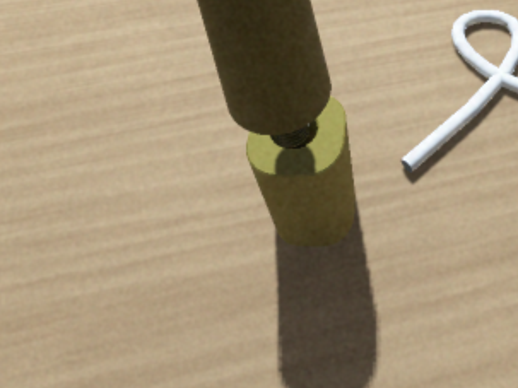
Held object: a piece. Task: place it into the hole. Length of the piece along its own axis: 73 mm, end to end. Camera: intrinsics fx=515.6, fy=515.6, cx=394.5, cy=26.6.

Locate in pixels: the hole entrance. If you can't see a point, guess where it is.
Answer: [296, 129]
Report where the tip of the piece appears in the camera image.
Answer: [290, 131]
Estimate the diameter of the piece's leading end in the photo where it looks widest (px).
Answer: 40 px
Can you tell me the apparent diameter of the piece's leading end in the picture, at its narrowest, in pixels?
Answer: 32 px
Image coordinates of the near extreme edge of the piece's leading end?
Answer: [294, 147]
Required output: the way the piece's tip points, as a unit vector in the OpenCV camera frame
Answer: [0.00, 0.69, 0.72]
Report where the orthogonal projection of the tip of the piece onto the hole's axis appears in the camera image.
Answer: [293, 117]
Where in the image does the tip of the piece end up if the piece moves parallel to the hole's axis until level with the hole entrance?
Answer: [293, 143]
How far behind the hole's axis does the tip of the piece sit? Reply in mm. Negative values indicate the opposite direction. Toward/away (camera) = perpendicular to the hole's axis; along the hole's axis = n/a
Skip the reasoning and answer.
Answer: -3.9
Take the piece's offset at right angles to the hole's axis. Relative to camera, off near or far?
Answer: Near
